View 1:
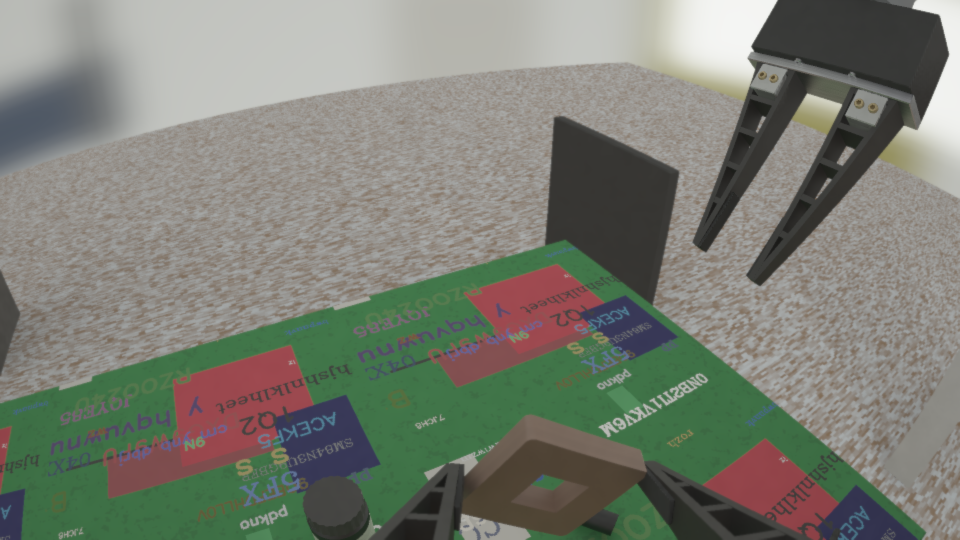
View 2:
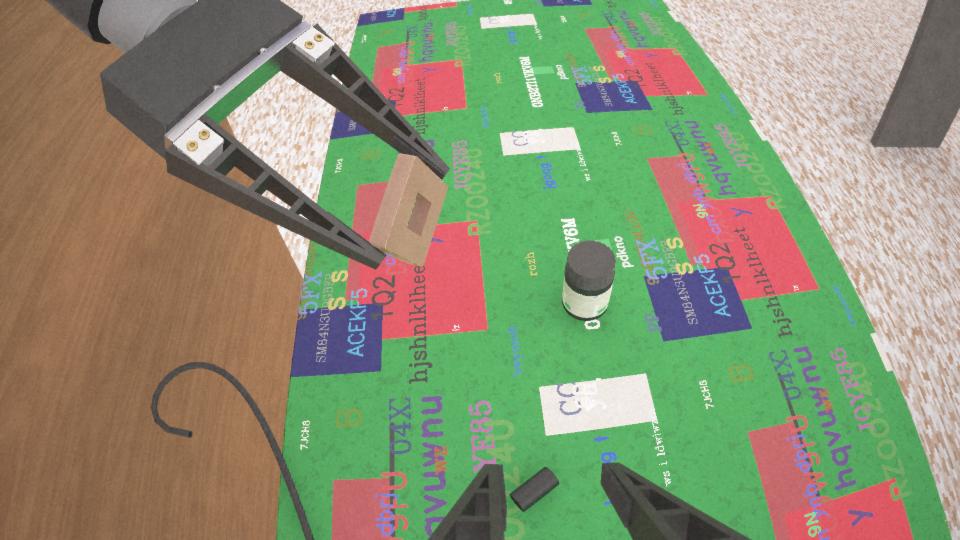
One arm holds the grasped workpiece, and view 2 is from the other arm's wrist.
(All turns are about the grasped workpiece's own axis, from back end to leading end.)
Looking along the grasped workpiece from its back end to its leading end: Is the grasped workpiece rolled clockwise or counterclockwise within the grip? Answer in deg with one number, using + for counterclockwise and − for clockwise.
-29

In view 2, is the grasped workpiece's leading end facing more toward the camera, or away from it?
toward

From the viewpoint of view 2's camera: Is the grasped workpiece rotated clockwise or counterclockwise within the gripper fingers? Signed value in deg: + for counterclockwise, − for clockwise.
29

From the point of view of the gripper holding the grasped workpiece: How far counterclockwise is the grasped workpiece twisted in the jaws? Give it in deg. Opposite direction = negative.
-29

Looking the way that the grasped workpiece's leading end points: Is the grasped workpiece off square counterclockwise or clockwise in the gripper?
clockwise
